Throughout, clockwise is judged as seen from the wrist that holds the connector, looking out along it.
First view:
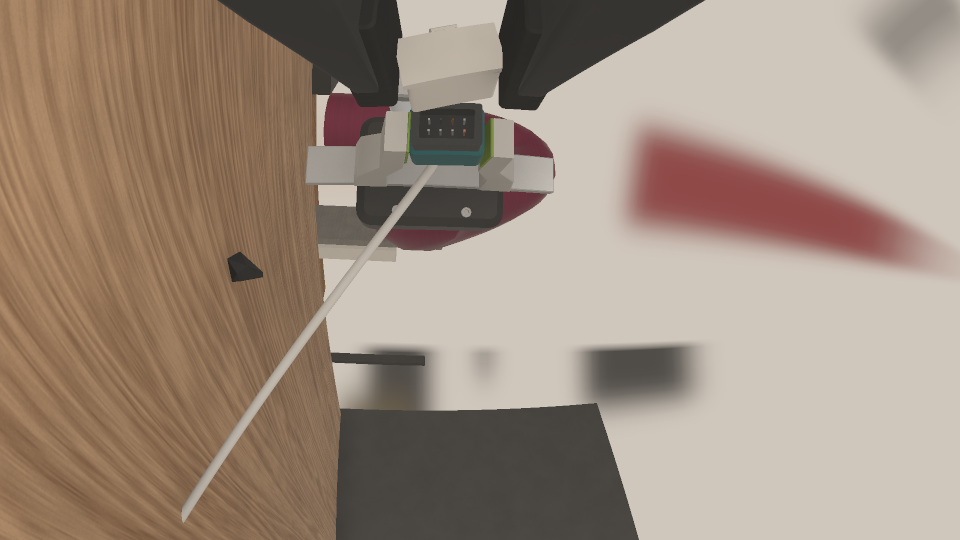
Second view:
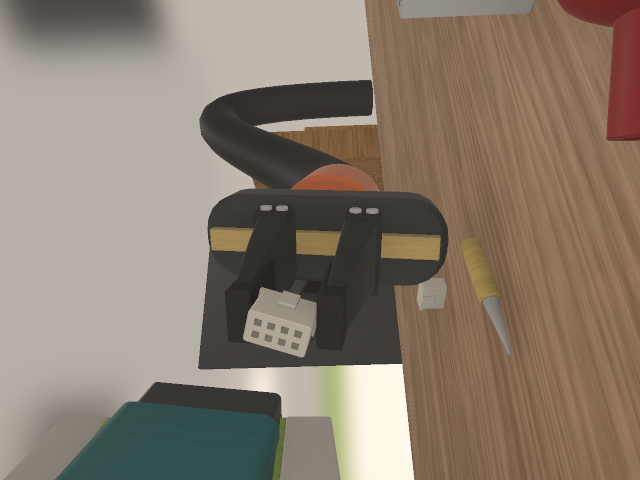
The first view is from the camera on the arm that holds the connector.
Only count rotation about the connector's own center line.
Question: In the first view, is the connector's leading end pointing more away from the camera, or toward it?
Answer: away
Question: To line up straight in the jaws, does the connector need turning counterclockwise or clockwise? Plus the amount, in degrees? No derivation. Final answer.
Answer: 14 degrees clockwise
